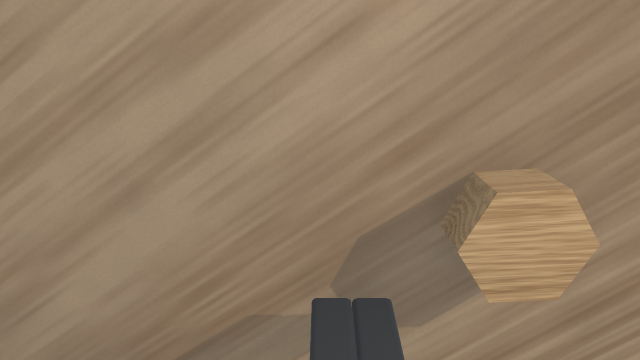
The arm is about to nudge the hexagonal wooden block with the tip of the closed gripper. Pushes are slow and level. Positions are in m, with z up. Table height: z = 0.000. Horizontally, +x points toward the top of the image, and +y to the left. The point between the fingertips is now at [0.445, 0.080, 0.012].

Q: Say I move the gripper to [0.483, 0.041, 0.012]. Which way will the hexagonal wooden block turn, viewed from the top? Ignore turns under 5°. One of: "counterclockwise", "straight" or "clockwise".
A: clockwise

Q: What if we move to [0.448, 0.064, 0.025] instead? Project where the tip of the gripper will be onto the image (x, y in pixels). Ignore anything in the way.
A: [404, 331]
